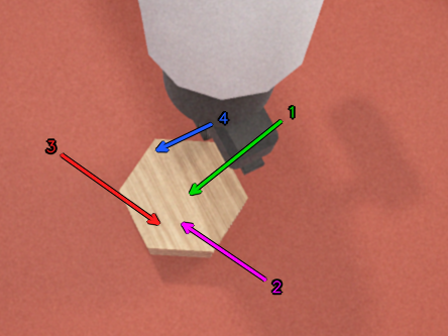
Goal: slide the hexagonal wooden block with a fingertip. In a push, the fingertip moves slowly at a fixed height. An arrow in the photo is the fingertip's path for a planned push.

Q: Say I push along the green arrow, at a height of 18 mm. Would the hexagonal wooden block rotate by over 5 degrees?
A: No.
